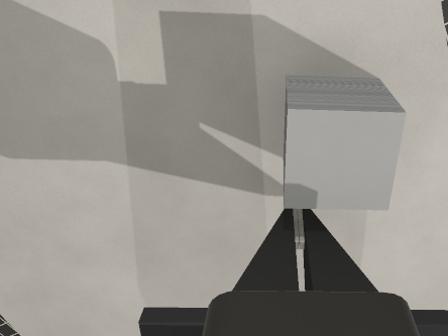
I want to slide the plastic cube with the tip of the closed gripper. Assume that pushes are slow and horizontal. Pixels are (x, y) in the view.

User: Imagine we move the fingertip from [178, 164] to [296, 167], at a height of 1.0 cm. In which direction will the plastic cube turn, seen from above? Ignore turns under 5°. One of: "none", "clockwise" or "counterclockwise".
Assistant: counterclockwise
